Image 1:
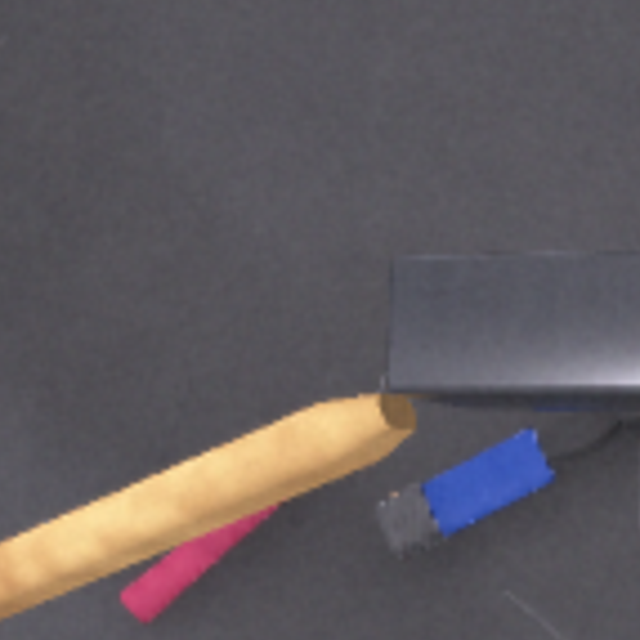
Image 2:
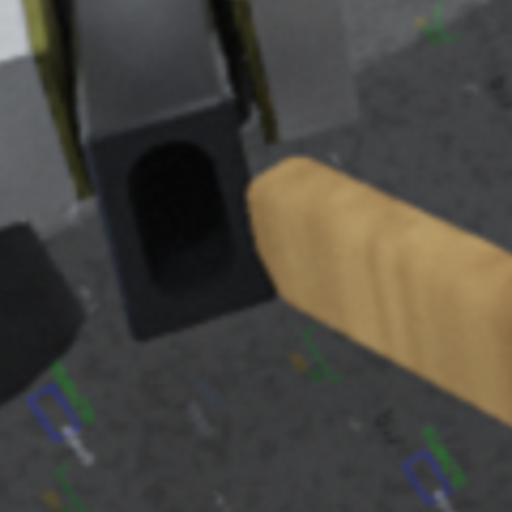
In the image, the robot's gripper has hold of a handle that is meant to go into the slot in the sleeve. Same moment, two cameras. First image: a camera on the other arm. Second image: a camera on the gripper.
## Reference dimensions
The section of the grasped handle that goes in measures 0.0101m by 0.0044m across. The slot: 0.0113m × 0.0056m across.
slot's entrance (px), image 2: (182, 220)
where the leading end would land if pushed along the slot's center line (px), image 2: (268, 202)
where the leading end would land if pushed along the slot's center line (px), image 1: (430, 412)

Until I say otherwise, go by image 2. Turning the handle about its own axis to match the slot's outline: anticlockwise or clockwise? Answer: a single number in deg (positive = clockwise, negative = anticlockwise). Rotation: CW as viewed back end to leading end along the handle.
-2
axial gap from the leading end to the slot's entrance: 2.6 mm
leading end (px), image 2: (271, 216)
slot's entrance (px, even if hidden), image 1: (430, 336)

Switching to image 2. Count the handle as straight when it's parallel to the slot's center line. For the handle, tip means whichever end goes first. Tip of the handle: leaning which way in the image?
Left
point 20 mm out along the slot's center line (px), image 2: (203, 347)
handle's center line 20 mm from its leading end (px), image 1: (173, 508)
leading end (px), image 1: (398, 411)
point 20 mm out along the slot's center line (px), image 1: (185, 337)
